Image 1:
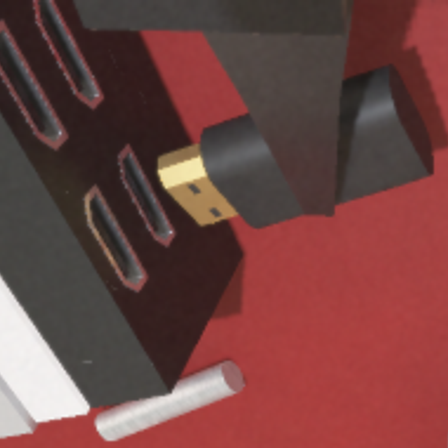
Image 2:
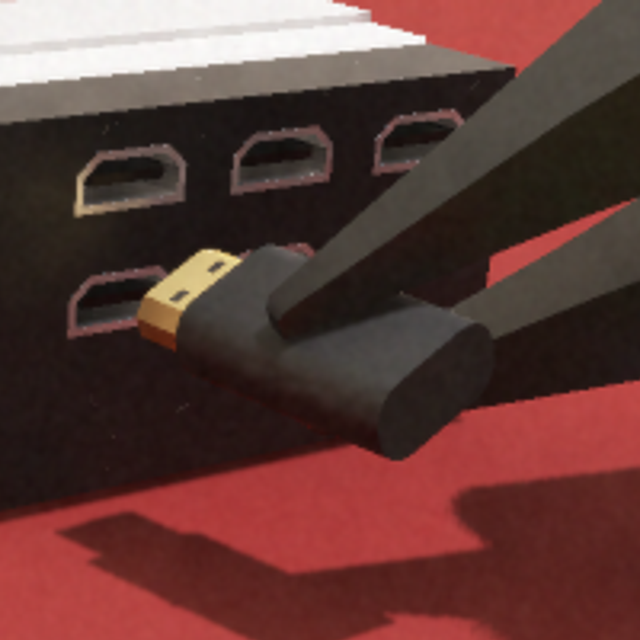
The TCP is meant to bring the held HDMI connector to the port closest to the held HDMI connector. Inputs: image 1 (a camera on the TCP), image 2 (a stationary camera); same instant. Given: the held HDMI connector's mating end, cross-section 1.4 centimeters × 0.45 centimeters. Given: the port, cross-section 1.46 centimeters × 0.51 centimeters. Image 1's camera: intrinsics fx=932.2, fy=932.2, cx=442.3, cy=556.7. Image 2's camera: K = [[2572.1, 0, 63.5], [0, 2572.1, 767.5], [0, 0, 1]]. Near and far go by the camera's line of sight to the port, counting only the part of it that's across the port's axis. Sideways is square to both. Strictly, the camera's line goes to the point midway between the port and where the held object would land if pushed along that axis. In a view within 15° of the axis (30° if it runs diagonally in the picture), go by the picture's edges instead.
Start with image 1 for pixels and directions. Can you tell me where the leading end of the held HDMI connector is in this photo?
(183, 196)
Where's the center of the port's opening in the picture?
(145, 199)
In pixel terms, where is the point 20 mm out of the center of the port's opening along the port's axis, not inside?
(250, 173)
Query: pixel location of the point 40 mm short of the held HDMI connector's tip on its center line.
(408, 123)
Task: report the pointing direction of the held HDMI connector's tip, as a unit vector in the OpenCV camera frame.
[-0.94, 0.16, 0.31]
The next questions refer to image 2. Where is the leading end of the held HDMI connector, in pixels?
(177, 286)
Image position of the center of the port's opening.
(123, 299)
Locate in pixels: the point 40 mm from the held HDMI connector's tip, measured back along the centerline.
(432, 390)
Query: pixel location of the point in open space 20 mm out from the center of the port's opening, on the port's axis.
(233, 344)
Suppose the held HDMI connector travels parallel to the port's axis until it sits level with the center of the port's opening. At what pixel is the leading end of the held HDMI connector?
(128, 267)
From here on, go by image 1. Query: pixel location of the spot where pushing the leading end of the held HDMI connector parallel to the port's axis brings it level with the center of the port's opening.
(136, 208)
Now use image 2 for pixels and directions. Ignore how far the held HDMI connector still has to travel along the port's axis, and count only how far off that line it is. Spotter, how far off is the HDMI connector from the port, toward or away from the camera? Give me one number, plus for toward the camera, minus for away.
+1.1 mm
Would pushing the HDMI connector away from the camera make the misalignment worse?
No
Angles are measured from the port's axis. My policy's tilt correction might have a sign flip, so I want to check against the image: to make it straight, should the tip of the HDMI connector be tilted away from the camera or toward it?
The tip should be tilted away from the camera.
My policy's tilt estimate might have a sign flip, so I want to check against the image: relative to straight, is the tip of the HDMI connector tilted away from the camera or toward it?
The tip is tilted toward the camera.
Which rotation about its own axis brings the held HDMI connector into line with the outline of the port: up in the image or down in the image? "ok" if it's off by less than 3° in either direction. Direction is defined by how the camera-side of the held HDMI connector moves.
up
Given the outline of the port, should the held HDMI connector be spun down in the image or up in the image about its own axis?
up
